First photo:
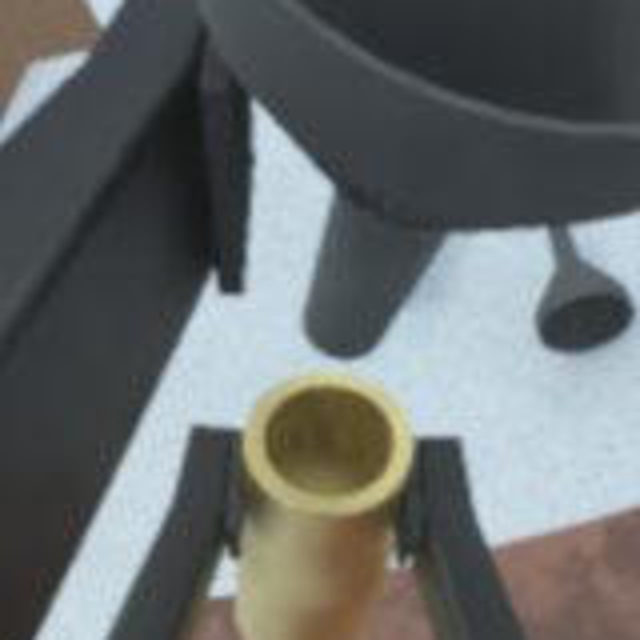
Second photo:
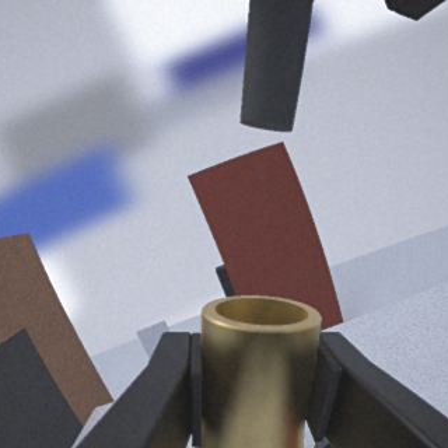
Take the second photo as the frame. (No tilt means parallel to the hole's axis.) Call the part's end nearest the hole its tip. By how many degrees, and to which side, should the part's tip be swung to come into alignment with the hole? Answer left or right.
8 degrees, right
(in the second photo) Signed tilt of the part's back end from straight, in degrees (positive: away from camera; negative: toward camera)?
-6°
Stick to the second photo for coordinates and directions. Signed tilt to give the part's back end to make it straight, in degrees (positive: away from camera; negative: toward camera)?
+6°
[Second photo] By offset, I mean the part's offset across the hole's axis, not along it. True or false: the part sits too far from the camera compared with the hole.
False
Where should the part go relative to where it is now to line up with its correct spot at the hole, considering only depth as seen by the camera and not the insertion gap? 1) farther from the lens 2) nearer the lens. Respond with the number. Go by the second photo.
1
